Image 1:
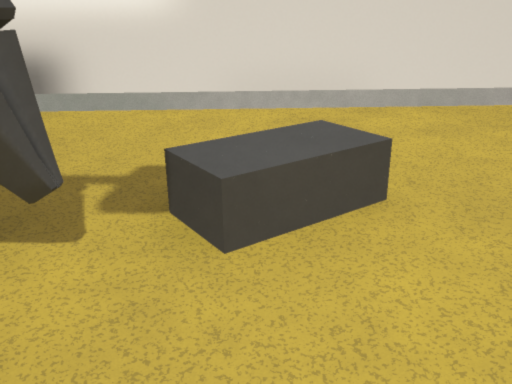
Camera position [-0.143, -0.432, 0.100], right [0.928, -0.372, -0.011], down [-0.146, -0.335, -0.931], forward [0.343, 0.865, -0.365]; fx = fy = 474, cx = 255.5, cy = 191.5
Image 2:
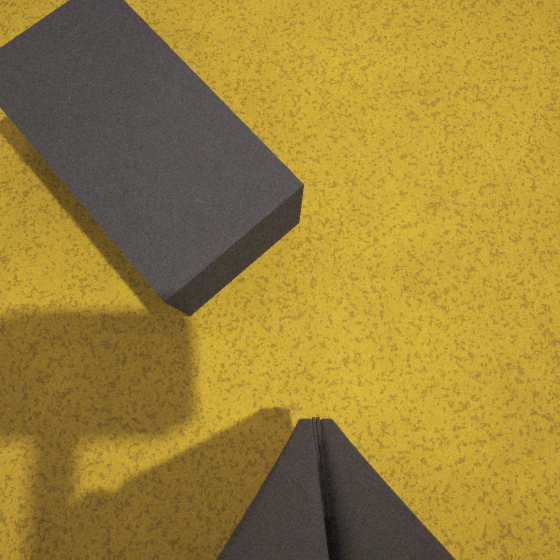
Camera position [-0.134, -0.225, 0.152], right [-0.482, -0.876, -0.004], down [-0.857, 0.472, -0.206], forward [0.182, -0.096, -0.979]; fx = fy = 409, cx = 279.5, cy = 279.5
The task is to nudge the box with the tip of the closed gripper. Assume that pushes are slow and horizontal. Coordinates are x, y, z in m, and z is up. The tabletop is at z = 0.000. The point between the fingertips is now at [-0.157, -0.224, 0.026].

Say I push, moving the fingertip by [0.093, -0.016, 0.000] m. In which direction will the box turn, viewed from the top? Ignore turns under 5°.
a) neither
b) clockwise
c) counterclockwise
c

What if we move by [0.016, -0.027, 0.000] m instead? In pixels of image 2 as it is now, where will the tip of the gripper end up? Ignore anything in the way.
[366, 344]

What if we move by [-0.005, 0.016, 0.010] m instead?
[274, 492]
